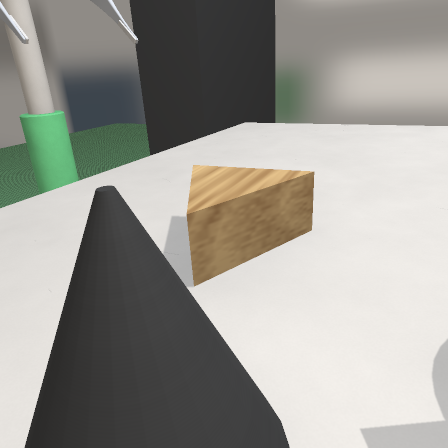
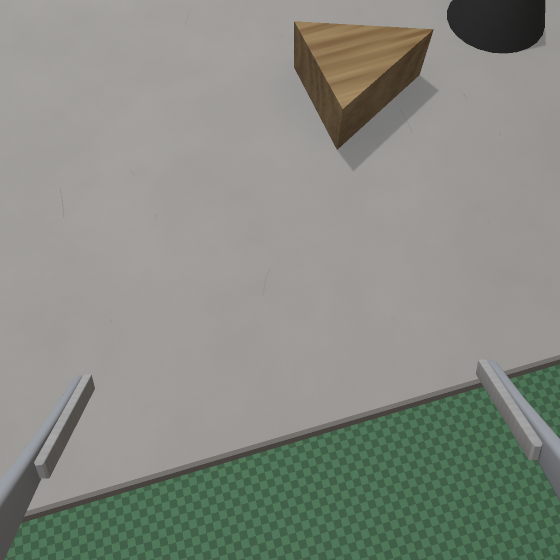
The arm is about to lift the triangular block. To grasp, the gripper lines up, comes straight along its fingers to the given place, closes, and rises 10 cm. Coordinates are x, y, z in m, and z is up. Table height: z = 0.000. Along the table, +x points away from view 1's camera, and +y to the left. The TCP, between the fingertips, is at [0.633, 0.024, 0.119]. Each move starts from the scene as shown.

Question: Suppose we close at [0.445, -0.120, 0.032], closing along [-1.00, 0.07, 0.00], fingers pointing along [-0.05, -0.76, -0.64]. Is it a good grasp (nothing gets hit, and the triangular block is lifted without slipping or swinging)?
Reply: No

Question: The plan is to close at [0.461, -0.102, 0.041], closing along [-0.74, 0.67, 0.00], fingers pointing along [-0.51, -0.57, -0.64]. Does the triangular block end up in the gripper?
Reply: No.

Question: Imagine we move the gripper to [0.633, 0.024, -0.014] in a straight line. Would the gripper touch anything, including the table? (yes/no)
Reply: yes
